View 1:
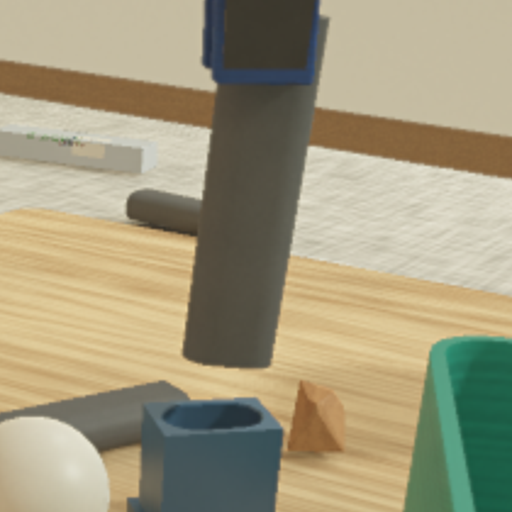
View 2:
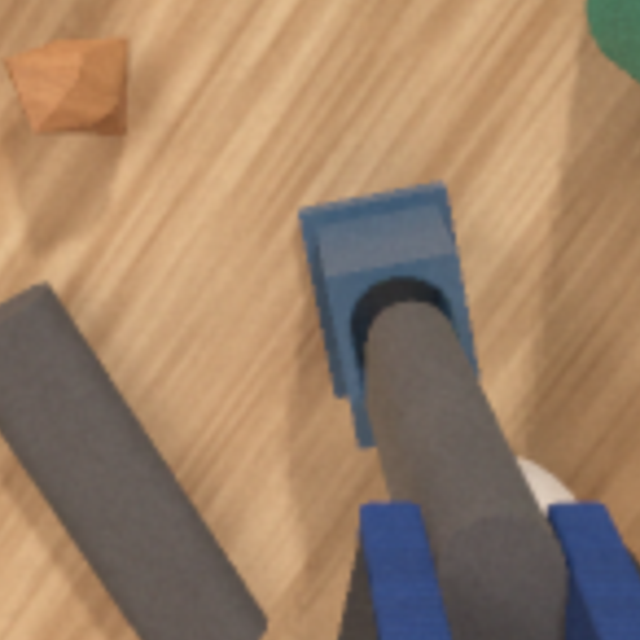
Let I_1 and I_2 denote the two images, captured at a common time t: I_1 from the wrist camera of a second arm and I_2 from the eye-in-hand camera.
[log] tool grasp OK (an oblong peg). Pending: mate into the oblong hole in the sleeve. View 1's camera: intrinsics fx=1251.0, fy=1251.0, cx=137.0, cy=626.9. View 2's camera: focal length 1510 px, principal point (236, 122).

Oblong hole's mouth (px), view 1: (212, 415)
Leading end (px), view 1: (226, 358)
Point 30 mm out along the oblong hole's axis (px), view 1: (223, 262)
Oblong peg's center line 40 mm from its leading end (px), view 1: (259, 139)
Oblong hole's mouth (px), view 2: (407, 352)
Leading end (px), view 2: (410, 372)
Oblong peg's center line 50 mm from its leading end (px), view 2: (478, 560)
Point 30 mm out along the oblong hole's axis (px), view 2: (438, 458)
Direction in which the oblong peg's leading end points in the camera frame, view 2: [0.00, -0.16, 0.99]
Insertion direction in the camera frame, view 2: [0.00, -0.23, 0.97]
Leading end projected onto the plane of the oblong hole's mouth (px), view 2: (400, 337)
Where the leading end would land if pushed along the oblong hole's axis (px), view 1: (222, 414)

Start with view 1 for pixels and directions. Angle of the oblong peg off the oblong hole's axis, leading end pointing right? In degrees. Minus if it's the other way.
-3.9

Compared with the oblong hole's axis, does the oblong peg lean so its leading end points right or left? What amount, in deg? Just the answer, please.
Left, 3.9°

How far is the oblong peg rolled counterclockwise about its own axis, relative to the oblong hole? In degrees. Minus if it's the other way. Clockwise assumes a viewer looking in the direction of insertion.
-11.3

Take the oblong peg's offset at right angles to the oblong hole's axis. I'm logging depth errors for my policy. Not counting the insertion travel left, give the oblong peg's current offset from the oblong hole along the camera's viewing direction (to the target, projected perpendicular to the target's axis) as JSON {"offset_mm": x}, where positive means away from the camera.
{"offset_mm": 1}

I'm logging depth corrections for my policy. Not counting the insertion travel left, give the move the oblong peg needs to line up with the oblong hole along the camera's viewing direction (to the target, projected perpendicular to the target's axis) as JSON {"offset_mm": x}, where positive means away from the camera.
{"offset_mm": -1}

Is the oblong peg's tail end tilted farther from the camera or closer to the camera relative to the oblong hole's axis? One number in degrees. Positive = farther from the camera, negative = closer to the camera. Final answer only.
0.4
